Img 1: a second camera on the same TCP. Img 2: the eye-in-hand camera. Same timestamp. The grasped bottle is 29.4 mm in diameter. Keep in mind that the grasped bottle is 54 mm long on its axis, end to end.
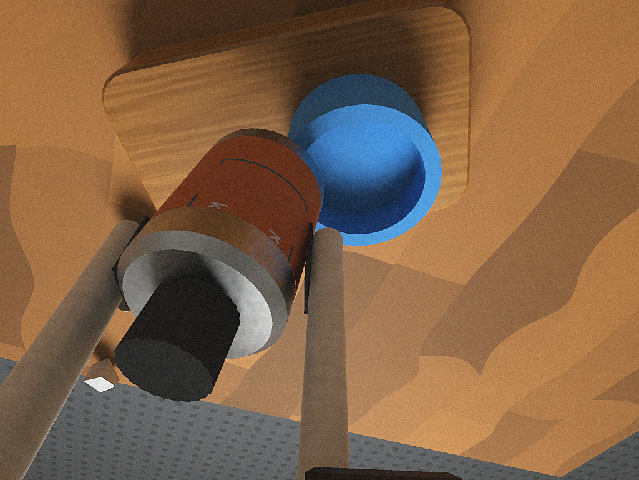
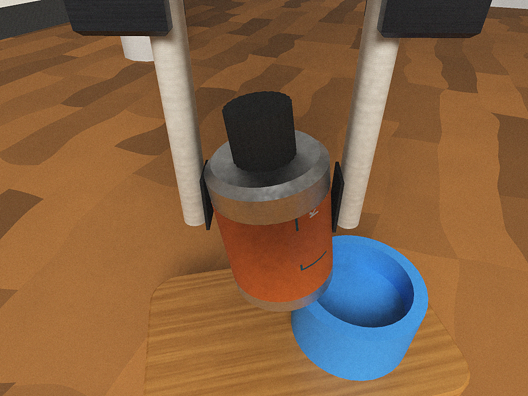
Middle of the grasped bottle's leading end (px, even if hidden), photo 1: [265, 182]
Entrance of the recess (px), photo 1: [360, 183]
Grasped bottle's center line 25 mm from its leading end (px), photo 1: [231, 246]
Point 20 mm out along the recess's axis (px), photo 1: [366, 231]
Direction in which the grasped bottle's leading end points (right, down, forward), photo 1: [0.17, -0.60, 0.78]
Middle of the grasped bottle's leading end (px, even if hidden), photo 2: [283, 273]
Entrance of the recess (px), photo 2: [359, 280]
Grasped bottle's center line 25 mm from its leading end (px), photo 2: [273, 210]
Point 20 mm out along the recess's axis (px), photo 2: [372, 233]
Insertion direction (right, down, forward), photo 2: [-0.01, 0.79, 0.62]
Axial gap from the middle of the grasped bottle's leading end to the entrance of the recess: 2.0 mm
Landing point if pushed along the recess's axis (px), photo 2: [283, 277]
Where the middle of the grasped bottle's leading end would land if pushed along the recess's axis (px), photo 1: [266, 178]

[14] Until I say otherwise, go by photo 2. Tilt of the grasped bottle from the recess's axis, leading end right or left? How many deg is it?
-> 8° right

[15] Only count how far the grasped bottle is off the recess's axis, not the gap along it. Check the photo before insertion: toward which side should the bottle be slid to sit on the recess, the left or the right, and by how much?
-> The right, 22.6 mm

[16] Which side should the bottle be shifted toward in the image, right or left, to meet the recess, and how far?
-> Right, 22.6 mm
